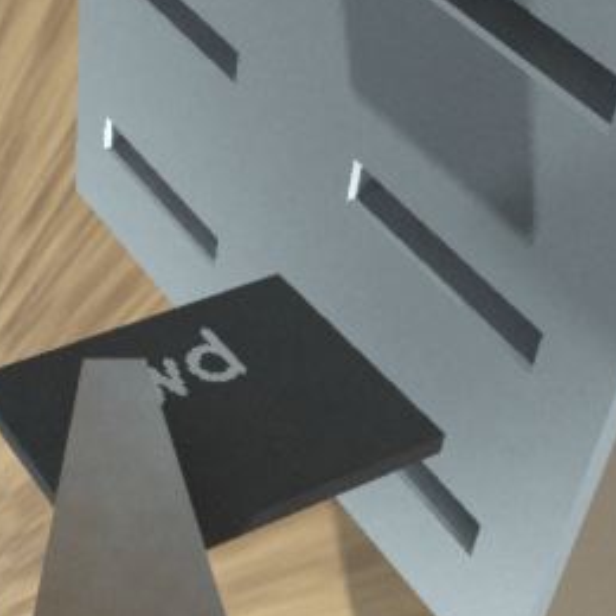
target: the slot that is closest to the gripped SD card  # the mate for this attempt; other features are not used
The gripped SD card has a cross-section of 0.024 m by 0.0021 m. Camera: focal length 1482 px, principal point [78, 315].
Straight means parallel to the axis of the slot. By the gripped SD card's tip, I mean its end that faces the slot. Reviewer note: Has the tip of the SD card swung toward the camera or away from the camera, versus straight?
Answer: The tip has swung 3° away from the camera.
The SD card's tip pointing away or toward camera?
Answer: away
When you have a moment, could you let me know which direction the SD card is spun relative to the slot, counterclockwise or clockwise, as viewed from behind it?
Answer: Counterclockwise
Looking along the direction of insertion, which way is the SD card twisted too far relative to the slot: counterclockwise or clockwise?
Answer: counterclockwise
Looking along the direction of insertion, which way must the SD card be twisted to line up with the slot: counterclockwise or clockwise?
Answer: clockwise
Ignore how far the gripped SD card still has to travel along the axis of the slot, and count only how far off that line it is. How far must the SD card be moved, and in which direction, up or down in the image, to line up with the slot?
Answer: 5.3 mm up
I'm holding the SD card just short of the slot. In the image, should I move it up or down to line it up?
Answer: up
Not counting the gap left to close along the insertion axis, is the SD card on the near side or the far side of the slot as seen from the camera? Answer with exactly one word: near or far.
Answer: far
